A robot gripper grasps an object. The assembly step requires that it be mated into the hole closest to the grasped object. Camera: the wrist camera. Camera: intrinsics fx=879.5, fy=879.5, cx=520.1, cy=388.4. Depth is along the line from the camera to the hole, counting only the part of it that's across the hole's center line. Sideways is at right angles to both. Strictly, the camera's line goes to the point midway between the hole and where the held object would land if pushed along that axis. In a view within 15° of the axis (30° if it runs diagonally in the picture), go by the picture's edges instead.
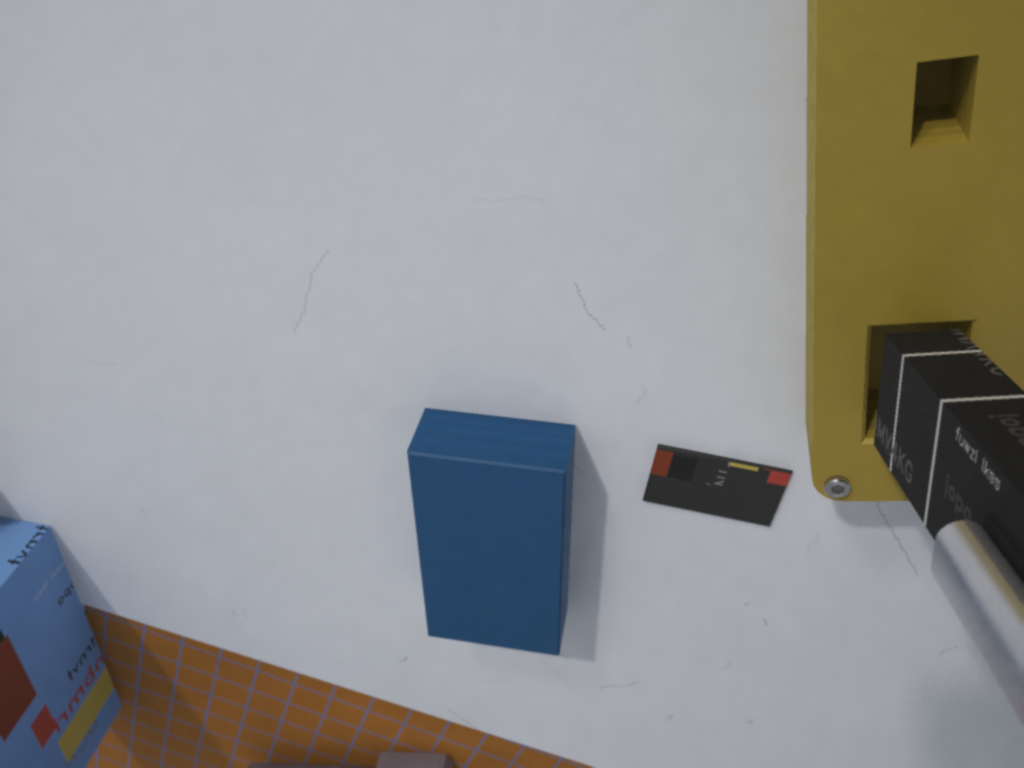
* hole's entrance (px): (916, 385)
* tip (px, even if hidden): (913, 387)
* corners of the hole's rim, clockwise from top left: (871, 328), (973, 323), (957, 439), (865, 441)
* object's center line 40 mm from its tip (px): (1002, 496)
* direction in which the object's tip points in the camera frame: [0.04, -0.44, 0.90]
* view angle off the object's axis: 33°
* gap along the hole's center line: 3.4 mm
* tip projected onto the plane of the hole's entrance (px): (910, 377)
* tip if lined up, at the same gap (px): (919, 396)

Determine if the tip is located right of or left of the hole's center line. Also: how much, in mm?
left, 0.5 mm

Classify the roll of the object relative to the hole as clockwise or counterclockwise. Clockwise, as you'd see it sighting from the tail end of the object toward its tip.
clockwise

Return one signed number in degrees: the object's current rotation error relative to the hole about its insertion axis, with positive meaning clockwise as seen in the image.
4

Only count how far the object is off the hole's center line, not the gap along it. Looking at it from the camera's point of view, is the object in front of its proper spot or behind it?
front

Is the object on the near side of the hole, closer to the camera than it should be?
Yes

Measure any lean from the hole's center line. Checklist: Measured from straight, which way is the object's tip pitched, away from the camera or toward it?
The tip is pitched 8° away from the camera.

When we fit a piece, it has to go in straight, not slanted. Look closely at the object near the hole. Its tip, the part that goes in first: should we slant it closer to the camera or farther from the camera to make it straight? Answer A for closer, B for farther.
A
